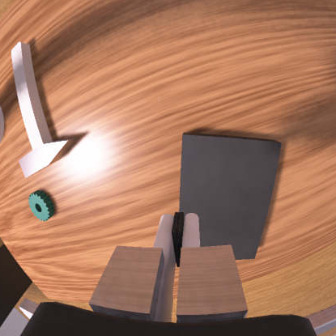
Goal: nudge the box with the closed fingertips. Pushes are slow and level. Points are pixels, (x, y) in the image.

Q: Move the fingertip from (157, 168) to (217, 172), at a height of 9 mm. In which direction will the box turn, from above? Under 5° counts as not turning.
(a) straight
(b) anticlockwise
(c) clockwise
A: c
